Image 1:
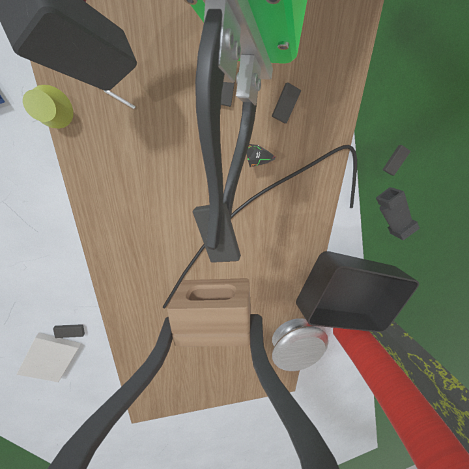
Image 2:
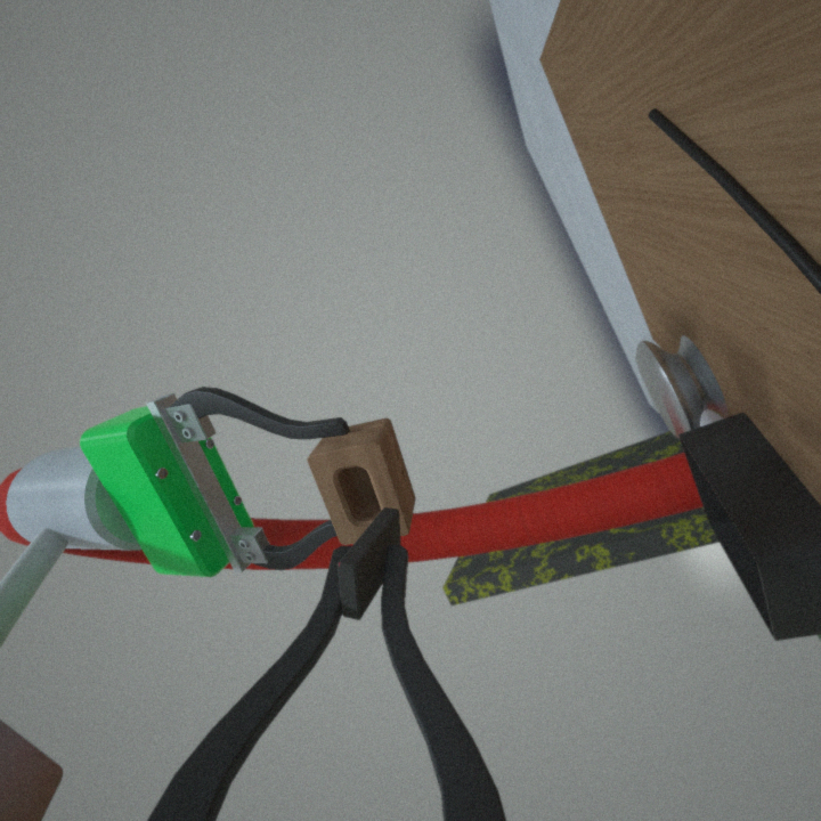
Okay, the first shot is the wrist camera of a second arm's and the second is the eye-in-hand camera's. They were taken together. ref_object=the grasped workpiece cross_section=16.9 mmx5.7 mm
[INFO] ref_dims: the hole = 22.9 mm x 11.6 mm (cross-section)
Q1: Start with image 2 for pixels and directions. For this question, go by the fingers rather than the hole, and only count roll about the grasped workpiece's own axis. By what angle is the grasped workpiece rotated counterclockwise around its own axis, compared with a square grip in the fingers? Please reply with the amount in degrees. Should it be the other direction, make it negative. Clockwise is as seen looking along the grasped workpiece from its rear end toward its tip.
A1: -1
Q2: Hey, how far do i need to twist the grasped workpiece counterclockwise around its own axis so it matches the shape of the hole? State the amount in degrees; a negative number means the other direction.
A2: +12
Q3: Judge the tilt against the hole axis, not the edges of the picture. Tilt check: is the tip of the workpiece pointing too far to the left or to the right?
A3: right
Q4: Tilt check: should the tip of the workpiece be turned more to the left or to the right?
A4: left
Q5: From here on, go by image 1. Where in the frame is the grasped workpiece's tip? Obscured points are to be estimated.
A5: (225,259)
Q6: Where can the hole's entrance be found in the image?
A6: (211,292)
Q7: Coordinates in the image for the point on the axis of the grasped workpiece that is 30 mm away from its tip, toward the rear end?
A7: (210,210)
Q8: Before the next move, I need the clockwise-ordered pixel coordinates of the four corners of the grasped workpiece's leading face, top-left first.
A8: (214,257), (240,256), (238,261), (211,262)
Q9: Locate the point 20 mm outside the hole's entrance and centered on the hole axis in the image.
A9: (206,257)
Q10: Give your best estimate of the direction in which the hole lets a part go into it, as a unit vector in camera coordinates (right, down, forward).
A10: [0.08, 0.94, 0.33]
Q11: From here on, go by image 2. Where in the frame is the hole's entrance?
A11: (359,497)
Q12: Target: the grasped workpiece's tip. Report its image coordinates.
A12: (393,530)
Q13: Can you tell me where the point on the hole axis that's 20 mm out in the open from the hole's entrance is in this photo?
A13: (344,532)
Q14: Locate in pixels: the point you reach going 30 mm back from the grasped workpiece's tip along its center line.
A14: (351,588)
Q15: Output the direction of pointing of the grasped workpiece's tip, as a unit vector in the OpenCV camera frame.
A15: [0.33, -0.26, 0.91]
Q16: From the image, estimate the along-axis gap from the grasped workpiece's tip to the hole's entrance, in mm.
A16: 12.4 mm
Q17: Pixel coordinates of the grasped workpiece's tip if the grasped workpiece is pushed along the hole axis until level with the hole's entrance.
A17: (398,508)
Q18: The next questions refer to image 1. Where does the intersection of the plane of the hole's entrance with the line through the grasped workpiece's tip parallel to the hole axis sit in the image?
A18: (227,279)
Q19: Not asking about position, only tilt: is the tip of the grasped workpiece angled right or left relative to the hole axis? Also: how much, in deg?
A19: right, 11°
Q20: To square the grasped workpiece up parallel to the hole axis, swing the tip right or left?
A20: left
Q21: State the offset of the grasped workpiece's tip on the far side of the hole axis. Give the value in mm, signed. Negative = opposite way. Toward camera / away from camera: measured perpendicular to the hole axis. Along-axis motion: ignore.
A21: +11.1
